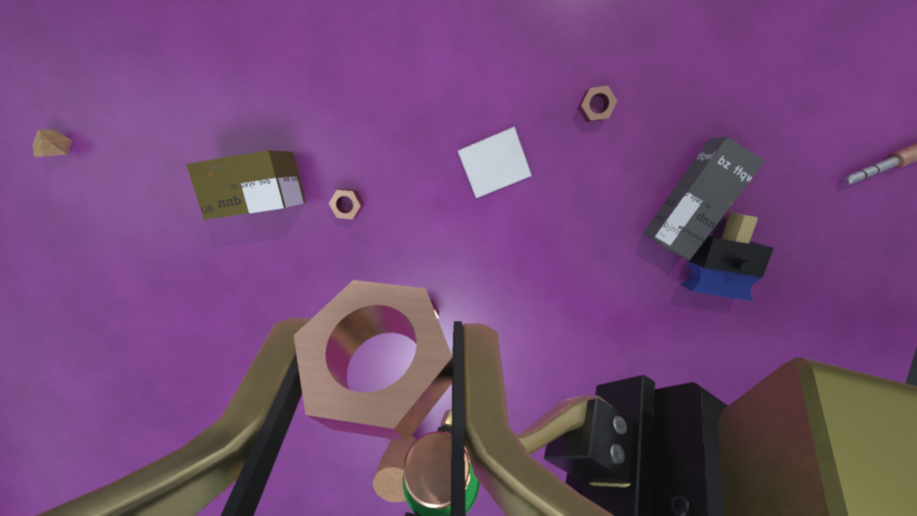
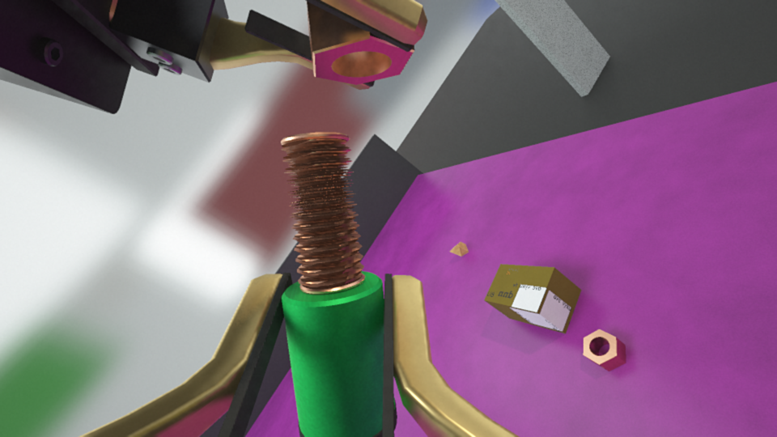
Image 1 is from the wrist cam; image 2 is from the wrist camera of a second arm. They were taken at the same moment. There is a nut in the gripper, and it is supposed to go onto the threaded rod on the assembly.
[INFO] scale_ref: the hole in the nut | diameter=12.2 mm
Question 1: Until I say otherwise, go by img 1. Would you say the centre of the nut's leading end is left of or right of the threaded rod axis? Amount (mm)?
left, 7.7 mm
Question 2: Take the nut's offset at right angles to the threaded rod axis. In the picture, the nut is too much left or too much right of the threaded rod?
Too much left
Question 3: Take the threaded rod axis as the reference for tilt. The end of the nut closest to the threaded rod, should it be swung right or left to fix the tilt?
It should be swung left.
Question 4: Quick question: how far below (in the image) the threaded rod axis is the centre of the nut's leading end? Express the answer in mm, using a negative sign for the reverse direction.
-12.2
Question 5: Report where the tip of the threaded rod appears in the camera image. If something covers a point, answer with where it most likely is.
[436, 467]
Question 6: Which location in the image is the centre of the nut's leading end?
[386, 369]
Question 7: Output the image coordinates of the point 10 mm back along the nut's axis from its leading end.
[371, 346]
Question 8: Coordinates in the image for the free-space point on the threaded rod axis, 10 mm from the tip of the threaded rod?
[433, 461]
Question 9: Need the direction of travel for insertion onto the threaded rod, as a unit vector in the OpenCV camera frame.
[-0.01, 0.56, 0.83]
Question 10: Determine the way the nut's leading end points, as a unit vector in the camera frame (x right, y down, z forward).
[0.04, 0.56, 0.83]
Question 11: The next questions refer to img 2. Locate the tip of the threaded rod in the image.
[315, 138]
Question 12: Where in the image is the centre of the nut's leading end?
[361, 65]
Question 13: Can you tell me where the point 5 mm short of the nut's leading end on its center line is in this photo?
[359, 40]
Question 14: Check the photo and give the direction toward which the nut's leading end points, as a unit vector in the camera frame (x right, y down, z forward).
[0.11, 0.99, 0.07]
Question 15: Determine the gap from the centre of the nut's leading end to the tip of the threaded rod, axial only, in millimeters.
15.3 mm
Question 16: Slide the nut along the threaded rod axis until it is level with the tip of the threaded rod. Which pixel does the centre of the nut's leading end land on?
[369, 141]
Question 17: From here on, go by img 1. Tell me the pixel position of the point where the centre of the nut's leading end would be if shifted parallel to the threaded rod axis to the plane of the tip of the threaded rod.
[398, 394]
